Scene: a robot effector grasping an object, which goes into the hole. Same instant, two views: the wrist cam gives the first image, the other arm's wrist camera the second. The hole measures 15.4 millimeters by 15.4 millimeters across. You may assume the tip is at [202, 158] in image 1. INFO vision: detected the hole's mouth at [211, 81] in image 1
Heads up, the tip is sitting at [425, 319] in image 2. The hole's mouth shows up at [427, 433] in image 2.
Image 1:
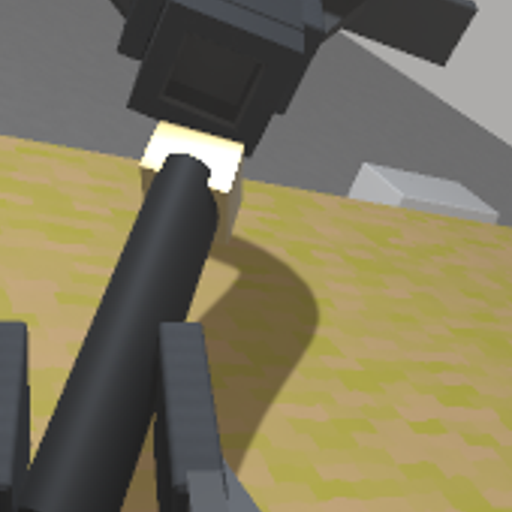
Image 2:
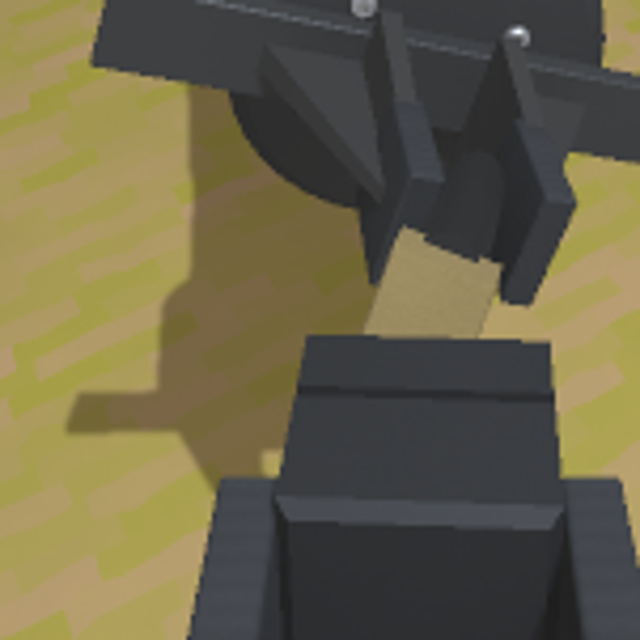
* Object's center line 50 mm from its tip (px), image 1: [87, 458]
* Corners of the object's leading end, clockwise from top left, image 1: [162, 120], [242, 143], [241, 194], [165, 171]
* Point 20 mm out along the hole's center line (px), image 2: [433, 318]
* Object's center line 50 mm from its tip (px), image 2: [463, 218]
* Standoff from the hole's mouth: 2.17 cm
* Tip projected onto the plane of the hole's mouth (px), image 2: [418, 443]
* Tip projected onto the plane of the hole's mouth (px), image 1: [213, 90]
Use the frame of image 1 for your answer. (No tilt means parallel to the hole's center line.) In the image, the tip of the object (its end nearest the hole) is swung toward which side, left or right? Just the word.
right
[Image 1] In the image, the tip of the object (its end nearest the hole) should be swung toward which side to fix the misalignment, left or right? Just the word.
left
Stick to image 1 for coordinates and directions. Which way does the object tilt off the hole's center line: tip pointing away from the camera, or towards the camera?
Towards
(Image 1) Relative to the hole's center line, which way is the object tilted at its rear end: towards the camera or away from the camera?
Away
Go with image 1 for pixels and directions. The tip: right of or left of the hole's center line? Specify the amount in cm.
Right, 0.07 cm
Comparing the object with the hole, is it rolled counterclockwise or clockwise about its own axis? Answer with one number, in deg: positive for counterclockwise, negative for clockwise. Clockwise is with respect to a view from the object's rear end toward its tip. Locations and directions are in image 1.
18
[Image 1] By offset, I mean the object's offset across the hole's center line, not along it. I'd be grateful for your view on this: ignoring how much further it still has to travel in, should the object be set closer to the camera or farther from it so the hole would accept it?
closer
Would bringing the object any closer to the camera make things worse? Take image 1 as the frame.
No
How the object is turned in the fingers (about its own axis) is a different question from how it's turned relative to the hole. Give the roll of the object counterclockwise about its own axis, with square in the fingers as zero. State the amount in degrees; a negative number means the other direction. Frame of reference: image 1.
6
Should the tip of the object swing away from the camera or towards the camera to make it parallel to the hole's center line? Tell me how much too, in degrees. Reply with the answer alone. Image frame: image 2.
Away, 19°
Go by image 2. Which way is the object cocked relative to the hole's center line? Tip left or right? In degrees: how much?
Left, 6°
